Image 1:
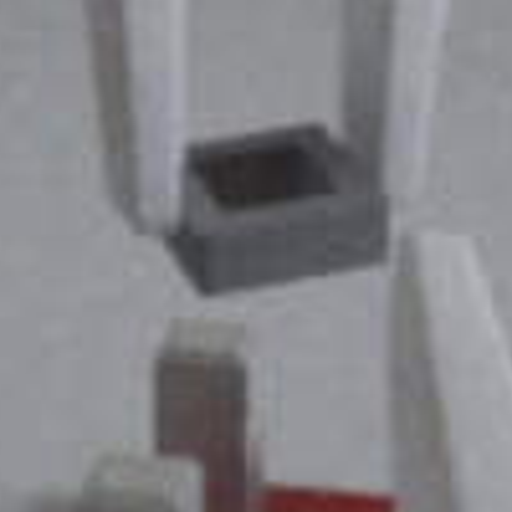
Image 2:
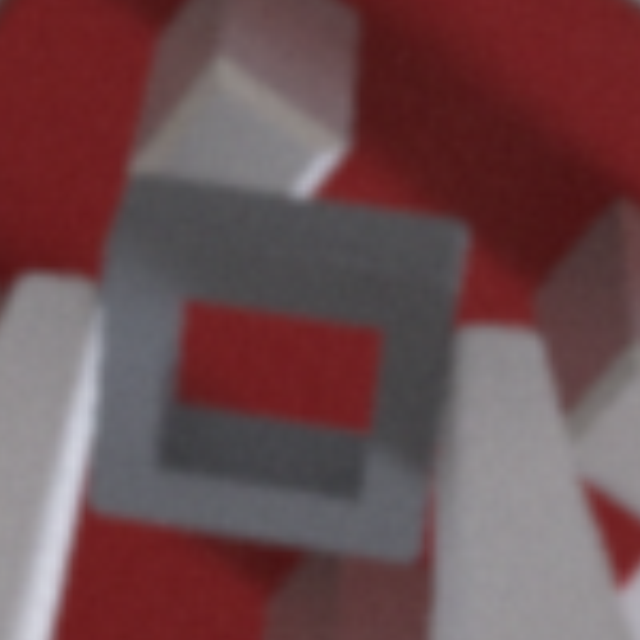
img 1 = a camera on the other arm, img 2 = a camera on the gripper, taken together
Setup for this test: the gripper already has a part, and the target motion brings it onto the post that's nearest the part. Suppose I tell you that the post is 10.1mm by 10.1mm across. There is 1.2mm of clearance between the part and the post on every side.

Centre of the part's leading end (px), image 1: [263, 237]
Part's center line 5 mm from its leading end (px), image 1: [262, 194]
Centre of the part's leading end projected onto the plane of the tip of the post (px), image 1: [262, 347]
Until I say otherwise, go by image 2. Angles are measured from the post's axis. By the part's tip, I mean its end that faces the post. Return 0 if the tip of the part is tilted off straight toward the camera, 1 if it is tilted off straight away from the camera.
0
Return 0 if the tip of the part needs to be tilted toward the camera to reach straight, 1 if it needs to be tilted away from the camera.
1
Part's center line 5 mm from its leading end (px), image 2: [271, 382]
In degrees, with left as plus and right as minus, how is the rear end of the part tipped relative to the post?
+4°
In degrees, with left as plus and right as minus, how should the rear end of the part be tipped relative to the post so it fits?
-4°
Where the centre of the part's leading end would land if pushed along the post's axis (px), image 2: [293, 244]
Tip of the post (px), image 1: [209, 334]
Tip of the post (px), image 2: [235, 167]
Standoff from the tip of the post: 12.3 mm
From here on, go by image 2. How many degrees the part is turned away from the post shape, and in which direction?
30° counterclockwise
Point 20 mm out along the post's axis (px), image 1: [210, 155]
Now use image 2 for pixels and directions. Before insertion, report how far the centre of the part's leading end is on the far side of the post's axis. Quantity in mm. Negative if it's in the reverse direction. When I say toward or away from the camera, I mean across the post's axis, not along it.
+4.9
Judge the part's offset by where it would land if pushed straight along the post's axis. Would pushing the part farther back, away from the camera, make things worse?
Yes
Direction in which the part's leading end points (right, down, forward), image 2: [0.13, -0.51, 0.85]
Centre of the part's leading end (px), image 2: [283, 335]
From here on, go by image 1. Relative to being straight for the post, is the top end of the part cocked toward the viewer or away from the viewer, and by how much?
Toward the viewer, 7°
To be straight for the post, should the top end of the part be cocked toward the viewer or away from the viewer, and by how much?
Away from the viewer, 7°
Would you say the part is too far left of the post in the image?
No
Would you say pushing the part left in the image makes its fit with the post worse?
No
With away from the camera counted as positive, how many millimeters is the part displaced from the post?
-3.3 mm
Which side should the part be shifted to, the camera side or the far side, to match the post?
The far side, 3.3 mm.
